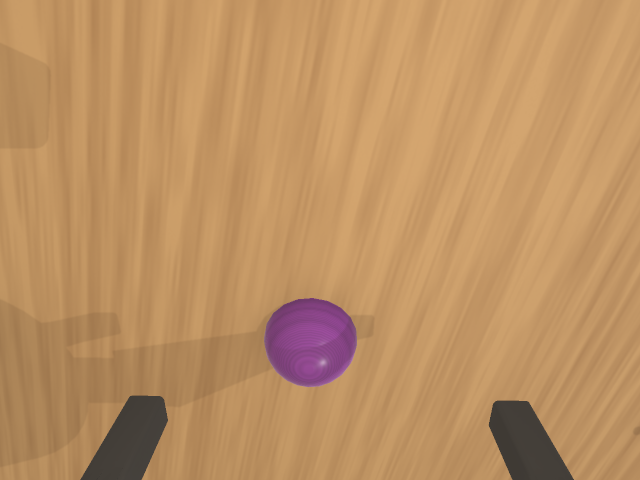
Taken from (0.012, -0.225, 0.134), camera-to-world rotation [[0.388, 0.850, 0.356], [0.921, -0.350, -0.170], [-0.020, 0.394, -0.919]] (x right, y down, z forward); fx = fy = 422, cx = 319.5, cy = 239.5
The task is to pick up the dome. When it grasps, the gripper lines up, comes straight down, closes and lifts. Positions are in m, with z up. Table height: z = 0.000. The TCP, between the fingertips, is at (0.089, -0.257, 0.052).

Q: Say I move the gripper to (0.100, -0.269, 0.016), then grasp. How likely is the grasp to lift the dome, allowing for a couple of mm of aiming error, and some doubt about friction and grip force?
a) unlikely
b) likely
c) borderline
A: a

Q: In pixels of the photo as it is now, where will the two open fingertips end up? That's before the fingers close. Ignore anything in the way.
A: (190, 364) and (427, 367)

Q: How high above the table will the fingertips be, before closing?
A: 0.016 m
